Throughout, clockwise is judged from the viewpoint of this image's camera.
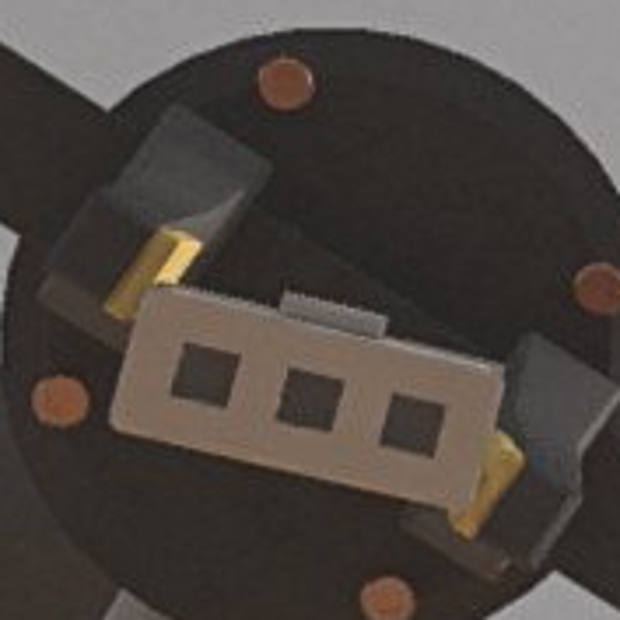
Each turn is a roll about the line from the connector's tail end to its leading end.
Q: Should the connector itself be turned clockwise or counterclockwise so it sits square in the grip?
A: Clockwise
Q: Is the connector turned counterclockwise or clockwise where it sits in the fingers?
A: Counterclockwise
